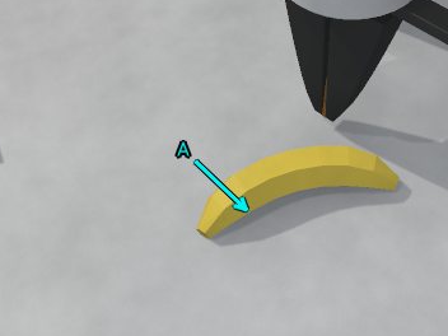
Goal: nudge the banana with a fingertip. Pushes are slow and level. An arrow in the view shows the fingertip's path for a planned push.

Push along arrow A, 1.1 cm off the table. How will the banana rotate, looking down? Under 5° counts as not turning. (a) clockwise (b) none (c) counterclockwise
c
